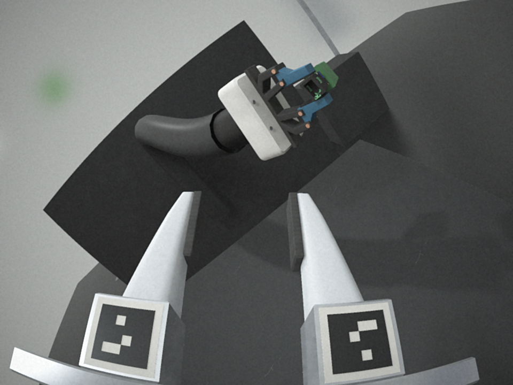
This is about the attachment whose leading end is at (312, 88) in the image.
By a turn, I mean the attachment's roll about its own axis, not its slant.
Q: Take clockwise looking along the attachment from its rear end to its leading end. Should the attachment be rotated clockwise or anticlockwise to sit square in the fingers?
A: anticlockwise
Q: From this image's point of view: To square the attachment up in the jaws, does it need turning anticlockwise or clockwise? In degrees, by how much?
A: clockwise, 11°
